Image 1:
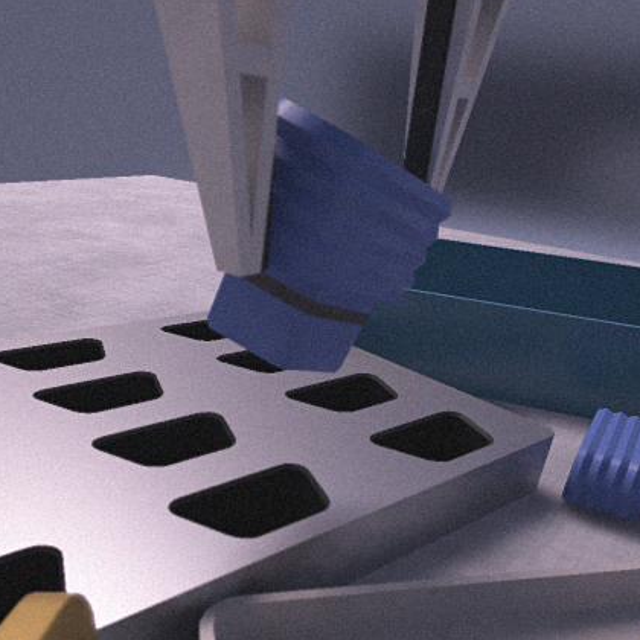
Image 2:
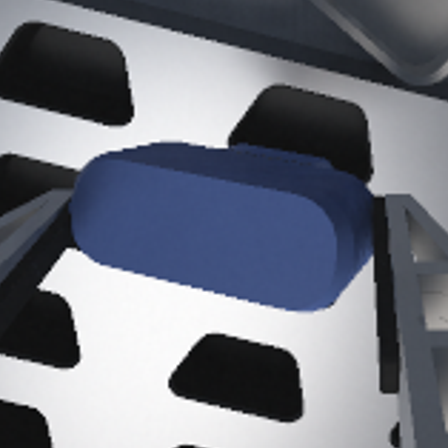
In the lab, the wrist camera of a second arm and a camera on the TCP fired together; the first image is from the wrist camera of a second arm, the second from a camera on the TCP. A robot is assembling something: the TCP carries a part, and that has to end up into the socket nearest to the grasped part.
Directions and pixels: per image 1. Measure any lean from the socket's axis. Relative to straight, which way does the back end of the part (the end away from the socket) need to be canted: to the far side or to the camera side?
Camera side
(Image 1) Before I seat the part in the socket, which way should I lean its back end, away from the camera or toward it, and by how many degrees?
Toward the camera, by 2.8 degrees.
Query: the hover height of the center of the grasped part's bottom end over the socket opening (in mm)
34
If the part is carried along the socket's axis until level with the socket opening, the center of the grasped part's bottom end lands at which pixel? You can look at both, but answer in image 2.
[293, 129]
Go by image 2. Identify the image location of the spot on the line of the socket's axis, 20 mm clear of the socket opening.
[300, 167]
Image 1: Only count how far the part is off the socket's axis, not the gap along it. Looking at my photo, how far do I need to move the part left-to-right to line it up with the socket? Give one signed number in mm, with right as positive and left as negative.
-3 mm
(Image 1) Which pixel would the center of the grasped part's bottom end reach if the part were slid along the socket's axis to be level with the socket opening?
[273, 496]
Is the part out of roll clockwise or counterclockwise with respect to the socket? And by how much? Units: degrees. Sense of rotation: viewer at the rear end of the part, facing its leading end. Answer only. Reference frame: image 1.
9.3° counterclockwise
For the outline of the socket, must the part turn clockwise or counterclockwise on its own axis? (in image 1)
Clockwise
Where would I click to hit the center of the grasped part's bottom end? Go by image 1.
[283, 350]
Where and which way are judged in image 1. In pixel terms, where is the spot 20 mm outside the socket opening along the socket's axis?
[265, 418]
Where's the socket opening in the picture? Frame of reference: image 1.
[260, 500]
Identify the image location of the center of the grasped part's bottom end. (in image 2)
[279, 190]
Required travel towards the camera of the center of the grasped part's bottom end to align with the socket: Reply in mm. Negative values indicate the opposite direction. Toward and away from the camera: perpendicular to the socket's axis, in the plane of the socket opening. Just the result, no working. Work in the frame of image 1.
2
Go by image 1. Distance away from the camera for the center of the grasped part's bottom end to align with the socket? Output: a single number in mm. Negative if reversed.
-2
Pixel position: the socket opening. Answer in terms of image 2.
[306, 133]
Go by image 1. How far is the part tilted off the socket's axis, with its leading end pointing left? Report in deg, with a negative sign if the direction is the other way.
21.3
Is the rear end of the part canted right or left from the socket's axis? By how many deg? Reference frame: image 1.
21.3° right
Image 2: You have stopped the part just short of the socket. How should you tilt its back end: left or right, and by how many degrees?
Right, 17.1°
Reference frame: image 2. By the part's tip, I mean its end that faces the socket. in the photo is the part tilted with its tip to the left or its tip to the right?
right
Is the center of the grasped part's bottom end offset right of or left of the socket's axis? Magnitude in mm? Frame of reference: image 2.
4 mm left
